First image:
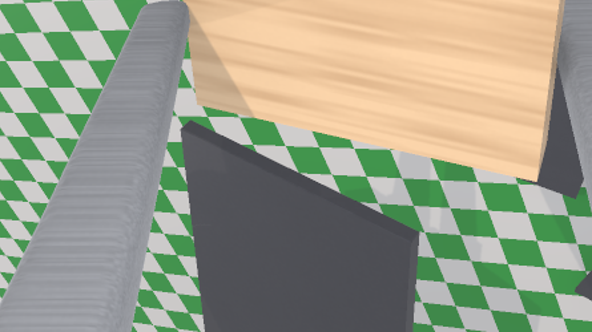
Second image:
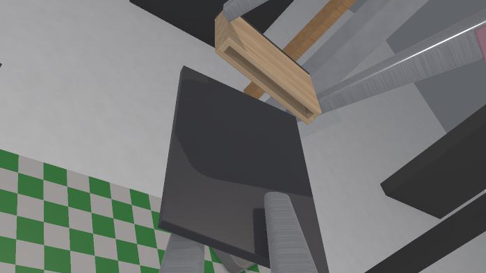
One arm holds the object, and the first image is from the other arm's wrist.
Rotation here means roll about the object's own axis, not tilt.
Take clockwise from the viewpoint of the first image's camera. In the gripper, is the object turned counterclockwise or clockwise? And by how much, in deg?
Counterclockwise, 29°

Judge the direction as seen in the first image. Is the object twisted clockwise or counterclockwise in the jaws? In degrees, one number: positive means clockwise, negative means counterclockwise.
-29

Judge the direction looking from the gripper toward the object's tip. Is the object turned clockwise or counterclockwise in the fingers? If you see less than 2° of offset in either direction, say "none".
Clockwise

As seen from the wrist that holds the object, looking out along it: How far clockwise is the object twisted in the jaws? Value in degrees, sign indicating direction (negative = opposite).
29
